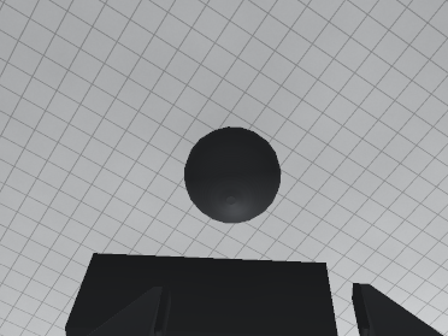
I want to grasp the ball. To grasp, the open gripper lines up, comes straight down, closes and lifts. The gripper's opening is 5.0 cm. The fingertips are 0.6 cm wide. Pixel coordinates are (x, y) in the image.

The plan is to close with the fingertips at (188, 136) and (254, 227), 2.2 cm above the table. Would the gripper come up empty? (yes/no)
no
